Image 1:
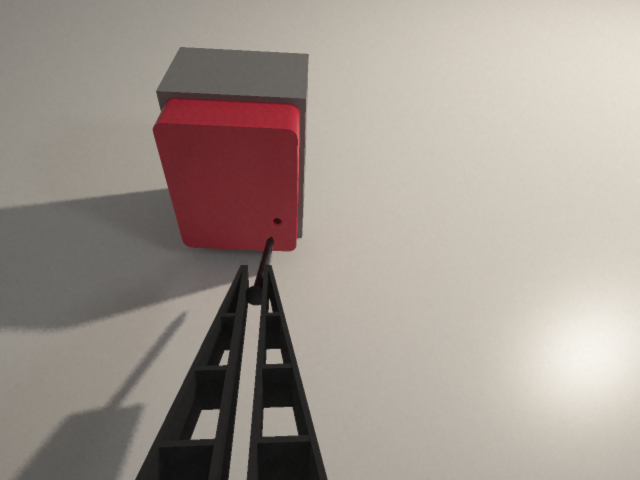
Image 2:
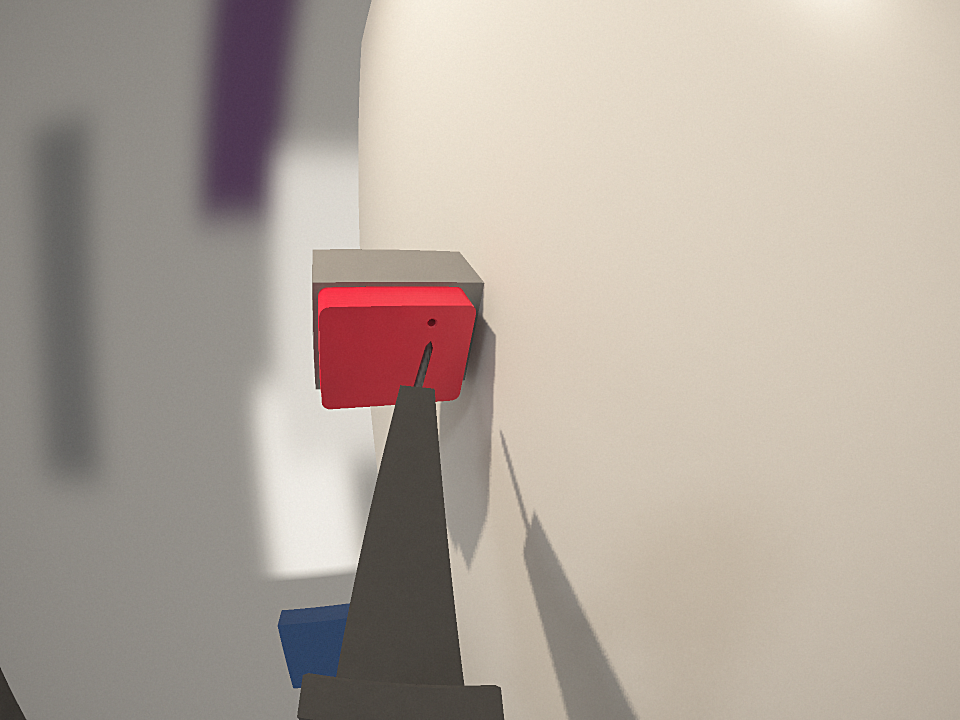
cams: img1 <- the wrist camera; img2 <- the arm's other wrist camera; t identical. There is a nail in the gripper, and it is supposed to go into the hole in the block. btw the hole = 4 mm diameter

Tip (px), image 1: [271, 236]
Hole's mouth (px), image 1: [276, 222]
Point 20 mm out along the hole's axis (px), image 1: [273, 252]
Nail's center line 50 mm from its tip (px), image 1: [256, 292]
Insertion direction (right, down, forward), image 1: [0.01, -0.73, 0.68]
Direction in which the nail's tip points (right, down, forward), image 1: [0.00, -0.40, 0.91]
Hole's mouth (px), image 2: [431, 323]
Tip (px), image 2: [430, 341]
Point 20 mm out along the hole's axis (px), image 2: [443, 346]
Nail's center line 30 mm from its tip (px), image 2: [419, 381]
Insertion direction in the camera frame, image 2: [-0.33, -0.57, 0.75]
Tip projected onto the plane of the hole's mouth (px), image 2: [423, 326]
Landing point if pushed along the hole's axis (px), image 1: [274, 216]
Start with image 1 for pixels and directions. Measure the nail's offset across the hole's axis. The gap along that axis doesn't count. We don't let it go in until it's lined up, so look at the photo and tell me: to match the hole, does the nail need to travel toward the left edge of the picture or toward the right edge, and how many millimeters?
Toward the right edge, 1.7 mm
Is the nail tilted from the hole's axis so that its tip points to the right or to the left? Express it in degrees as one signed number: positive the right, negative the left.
3
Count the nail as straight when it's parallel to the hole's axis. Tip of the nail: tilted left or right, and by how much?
Right by 3°
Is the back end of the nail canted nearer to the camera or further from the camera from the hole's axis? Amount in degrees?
Nearer, 23°
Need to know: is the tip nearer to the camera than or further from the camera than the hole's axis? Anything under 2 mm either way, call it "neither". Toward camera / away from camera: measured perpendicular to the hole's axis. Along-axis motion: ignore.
Nearer
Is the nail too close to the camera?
Yes.
